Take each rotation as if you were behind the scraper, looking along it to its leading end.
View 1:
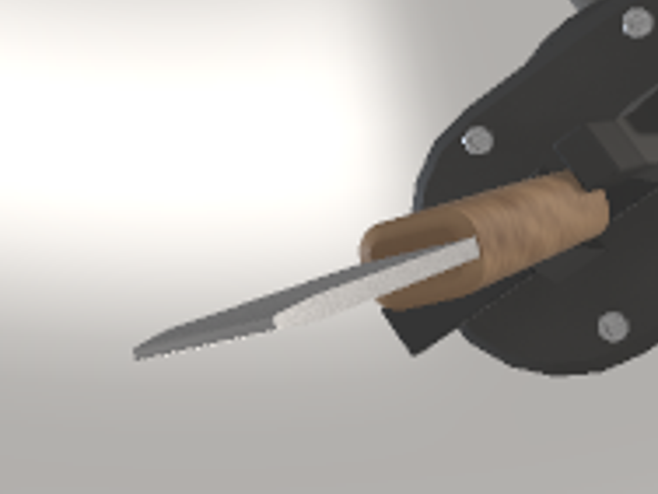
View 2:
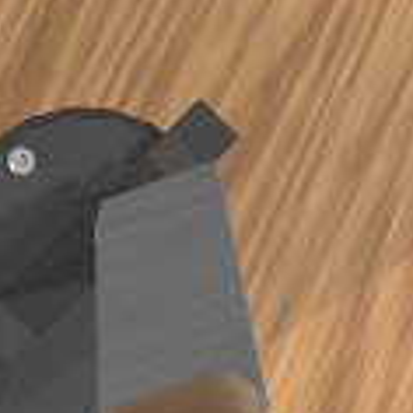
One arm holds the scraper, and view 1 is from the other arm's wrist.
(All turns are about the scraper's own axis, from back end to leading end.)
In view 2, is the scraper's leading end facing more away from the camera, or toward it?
away
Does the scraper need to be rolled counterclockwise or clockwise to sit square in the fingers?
clockwise
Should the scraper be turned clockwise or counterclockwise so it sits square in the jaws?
clockwise
